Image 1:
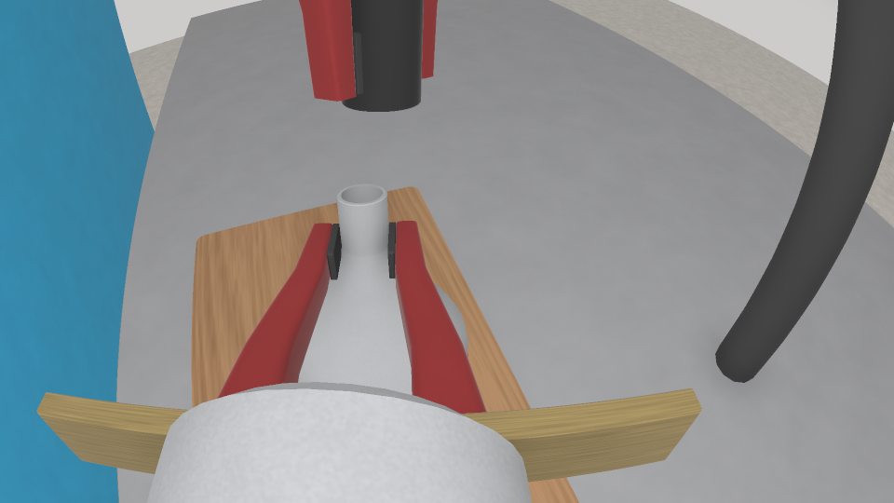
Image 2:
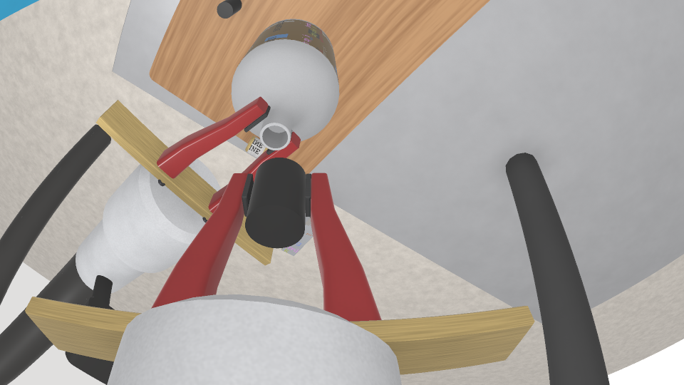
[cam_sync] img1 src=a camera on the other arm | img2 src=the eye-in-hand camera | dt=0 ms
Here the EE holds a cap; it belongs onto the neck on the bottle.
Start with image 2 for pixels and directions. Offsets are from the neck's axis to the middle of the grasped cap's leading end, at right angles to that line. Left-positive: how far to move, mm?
5.4 mm
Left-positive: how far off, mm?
-5.4 mm
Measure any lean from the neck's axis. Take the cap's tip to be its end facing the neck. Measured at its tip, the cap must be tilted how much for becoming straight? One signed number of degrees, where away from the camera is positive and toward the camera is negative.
+2°
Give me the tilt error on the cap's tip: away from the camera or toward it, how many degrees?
Toward the camera, 2°
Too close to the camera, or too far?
Too far.
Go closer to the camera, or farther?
Closer.
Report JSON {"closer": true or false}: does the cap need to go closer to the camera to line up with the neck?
{"closer": true}
